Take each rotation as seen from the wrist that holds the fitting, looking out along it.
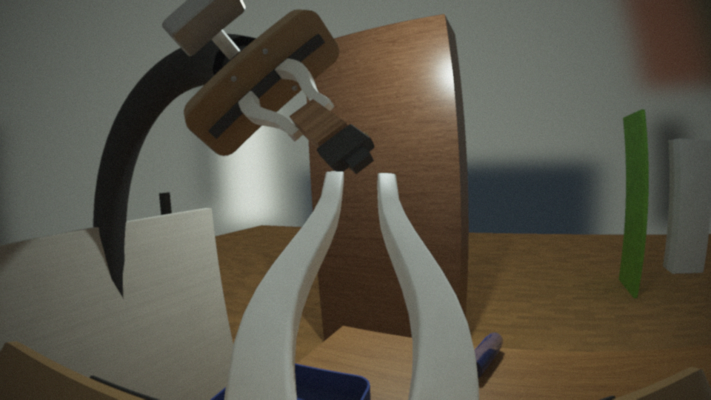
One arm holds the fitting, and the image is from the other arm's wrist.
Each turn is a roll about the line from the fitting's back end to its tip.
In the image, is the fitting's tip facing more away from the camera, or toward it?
toward
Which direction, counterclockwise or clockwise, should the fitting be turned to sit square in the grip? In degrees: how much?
6.1° clockwise
